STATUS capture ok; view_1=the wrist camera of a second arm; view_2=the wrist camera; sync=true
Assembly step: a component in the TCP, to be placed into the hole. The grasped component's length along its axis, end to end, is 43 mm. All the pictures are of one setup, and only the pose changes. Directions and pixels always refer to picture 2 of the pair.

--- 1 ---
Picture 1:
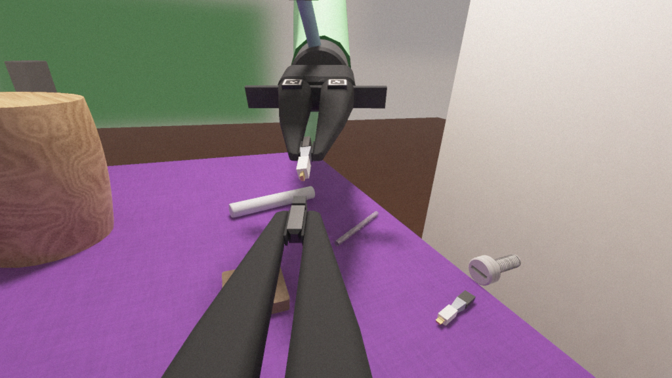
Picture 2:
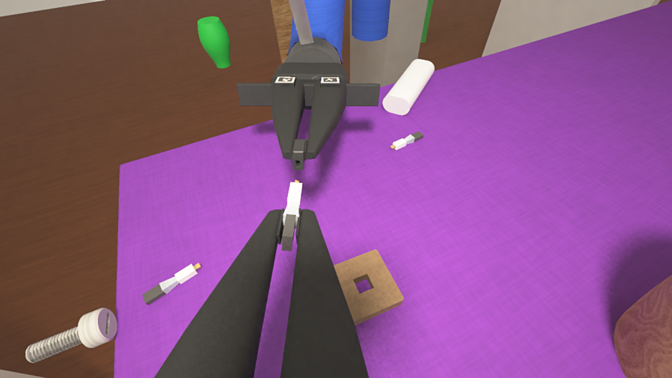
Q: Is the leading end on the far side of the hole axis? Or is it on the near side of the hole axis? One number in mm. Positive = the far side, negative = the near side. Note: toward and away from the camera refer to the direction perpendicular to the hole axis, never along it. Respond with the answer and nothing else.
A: -0.8

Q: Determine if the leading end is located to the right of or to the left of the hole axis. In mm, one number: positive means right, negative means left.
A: 1.2

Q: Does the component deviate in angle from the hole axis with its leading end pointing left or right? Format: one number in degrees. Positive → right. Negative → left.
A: 0

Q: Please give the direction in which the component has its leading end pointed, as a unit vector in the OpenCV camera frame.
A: [-0.03, -0.60, 0.80]

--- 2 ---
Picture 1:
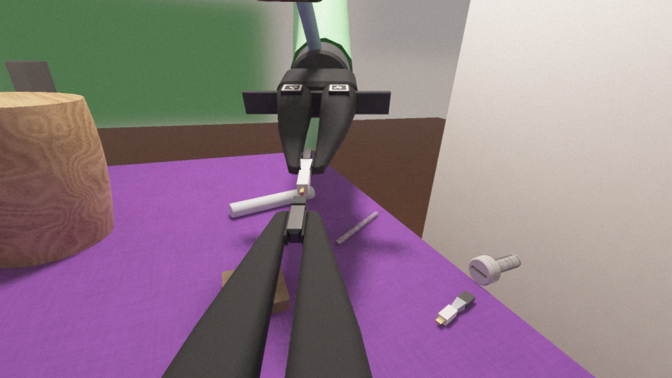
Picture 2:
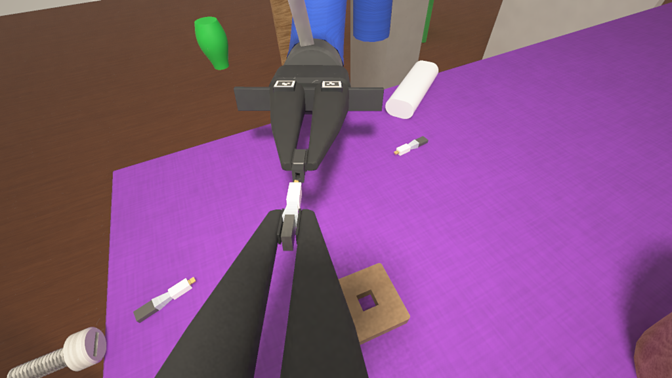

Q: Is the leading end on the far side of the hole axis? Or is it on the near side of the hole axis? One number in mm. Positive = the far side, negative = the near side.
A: 0.0

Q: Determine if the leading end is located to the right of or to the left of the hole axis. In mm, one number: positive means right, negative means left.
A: 0.0

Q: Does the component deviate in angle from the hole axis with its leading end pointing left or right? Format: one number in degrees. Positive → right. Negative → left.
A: 0

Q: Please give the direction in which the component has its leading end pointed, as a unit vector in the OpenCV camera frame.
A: [-0.03, -0.60, 0.80]
